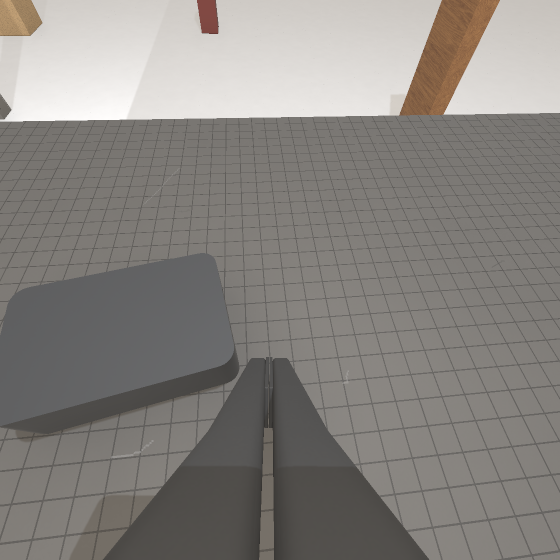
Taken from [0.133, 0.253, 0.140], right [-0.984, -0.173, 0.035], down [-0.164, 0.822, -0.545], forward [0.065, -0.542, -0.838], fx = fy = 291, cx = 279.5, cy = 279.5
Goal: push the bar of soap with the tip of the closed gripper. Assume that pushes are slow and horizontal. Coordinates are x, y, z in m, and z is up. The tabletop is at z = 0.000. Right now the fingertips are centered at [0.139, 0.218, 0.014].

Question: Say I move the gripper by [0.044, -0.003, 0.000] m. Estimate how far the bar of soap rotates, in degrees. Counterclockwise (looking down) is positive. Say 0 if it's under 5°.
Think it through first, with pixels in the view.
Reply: The push goes from [269, 372] to [173, 348].
In the view, it goes mostly left.
The center of mass is at [130, 336].
The push's line passes through the center of mass.
Pushing left, through the center of mass, slides it with almost no turn.
Answer: 0

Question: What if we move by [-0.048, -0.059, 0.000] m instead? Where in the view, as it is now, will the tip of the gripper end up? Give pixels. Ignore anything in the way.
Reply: [380, 278]
